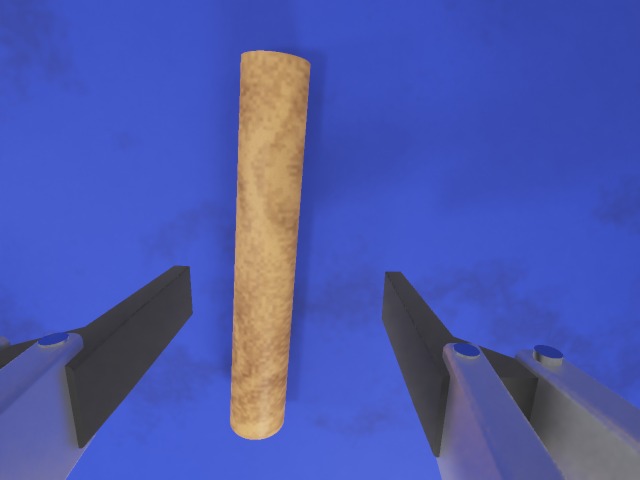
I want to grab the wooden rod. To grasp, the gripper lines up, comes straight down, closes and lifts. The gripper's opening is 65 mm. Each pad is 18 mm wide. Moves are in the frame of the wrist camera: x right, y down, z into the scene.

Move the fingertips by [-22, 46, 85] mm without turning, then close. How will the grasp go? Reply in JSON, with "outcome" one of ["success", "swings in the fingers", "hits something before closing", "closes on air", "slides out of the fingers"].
{"outcome": "slides out of the fingers"}

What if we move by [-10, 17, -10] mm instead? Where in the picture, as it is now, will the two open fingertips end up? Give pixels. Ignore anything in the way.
[146, 351] and [355, 356]

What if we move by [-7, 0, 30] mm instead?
[200, 280] and [353, 284]
